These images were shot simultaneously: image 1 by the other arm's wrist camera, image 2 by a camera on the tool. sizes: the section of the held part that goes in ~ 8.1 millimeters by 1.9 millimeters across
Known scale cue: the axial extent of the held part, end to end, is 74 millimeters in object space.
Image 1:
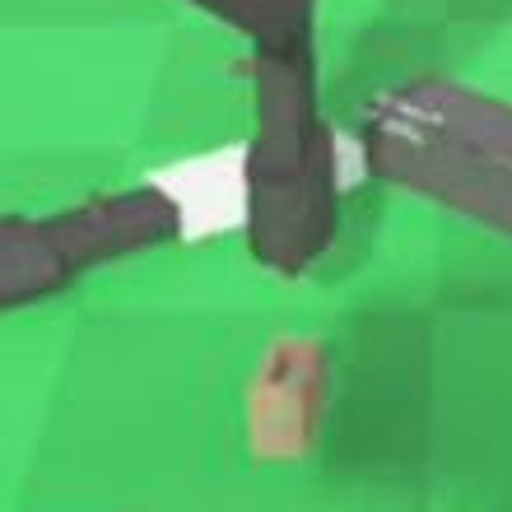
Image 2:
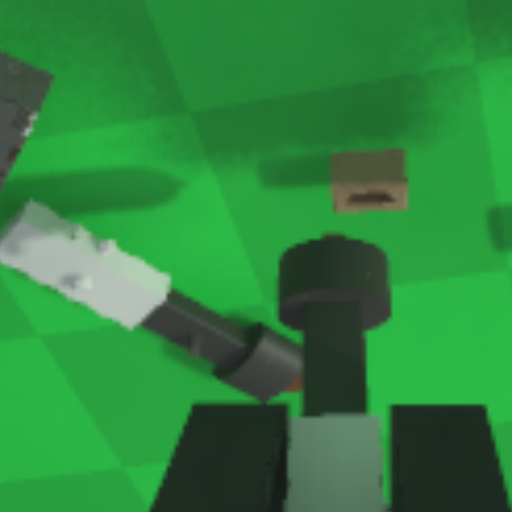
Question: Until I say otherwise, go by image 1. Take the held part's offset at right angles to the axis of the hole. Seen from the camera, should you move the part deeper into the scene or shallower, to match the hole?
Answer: Shallower
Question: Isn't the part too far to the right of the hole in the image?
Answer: Yes
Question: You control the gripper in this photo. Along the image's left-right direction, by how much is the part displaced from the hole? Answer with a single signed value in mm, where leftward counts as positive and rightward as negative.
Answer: -2 mm
